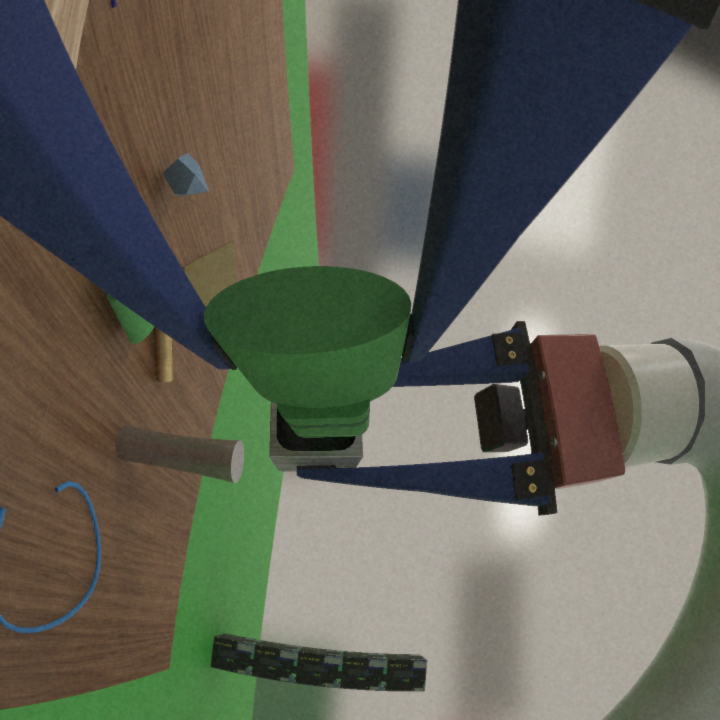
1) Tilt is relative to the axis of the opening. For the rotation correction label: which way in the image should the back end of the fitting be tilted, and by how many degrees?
Right, 6.8°
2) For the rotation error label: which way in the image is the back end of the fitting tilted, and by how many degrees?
Left, 6.8°
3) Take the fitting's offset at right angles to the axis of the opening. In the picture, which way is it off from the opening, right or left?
right
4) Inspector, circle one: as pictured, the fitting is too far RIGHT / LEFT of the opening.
Right
